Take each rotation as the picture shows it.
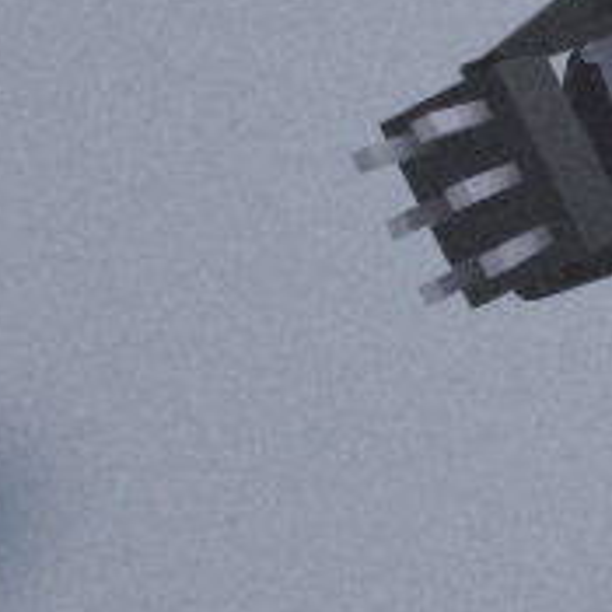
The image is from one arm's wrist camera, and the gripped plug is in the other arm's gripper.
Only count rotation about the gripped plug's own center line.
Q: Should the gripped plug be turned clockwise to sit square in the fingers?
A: Yes
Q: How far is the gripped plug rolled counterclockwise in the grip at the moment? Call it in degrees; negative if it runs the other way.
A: 7
